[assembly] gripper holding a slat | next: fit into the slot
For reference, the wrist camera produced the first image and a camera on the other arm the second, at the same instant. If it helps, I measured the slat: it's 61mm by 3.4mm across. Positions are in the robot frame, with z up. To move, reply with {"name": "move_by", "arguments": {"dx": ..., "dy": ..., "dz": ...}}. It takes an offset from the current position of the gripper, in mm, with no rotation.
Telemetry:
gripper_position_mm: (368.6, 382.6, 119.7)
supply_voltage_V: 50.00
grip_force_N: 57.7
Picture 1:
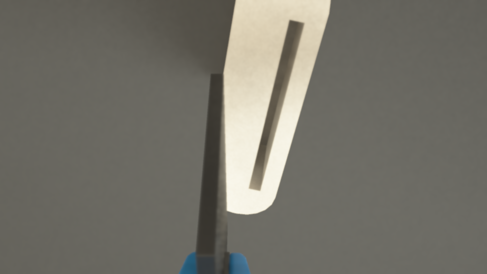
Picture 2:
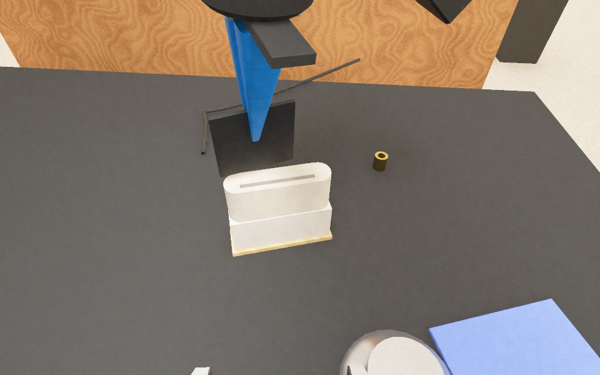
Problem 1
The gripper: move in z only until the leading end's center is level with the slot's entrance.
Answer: {"name": "move_by", "arguments": {"dx": 0.0, "dy": 0.0, "dz": -7.2}}
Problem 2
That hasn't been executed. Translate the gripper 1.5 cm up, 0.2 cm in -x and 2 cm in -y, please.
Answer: {"name": "move_by", "arguments": {"dx": -2.0, "dy": -20.0, "dz": 15.0}}
